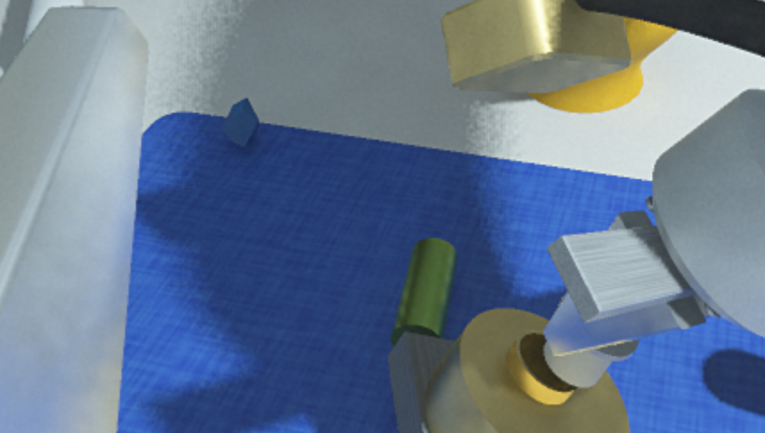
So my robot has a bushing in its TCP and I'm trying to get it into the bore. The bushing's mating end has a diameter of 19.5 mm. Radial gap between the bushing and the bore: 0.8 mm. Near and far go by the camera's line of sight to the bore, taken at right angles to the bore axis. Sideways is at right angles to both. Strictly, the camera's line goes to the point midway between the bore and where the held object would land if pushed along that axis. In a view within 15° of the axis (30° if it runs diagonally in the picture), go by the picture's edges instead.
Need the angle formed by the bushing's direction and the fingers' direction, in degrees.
17°
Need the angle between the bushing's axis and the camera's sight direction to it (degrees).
52°
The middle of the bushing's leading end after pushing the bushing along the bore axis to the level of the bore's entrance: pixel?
[565, 368]
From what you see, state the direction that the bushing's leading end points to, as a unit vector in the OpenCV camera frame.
[-0.44, 0.78, 0.44]
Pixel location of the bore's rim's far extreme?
[561, 345]
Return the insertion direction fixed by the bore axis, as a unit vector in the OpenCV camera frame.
[-0.51, 0.76, 0.41]
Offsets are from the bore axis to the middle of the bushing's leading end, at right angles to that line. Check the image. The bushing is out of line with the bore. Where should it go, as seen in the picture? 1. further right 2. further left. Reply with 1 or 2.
2
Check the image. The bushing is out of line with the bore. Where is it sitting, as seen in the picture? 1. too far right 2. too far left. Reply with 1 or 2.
1
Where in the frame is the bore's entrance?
[548, 360]
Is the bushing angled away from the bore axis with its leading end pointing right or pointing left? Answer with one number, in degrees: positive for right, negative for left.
+4
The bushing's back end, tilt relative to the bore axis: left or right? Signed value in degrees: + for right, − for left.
-4
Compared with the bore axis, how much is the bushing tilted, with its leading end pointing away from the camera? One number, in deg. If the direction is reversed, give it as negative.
+3
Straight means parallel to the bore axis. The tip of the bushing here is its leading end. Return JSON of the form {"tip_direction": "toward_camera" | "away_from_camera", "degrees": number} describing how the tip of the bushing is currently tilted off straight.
{"tip_direction": "away_from_camera", "degrees": 3}
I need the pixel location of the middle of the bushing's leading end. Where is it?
[571, 361]
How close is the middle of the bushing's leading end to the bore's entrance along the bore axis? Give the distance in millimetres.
3.4 mm
